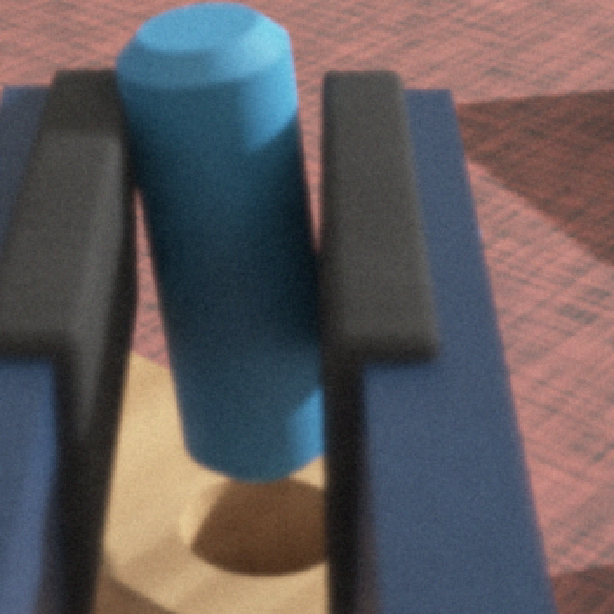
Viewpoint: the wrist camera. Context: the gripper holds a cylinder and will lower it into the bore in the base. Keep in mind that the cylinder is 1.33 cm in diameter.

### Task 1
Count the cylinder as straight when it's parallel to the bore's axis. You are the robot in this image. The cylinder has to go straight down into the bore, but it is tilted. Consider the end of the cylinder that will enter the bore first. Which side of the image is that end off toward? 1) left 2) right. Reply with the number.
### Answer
2

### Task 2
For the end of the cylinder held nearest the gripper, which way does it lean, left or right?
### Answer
left

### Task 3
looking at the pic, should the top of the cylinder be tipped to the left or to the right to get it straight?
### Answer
right
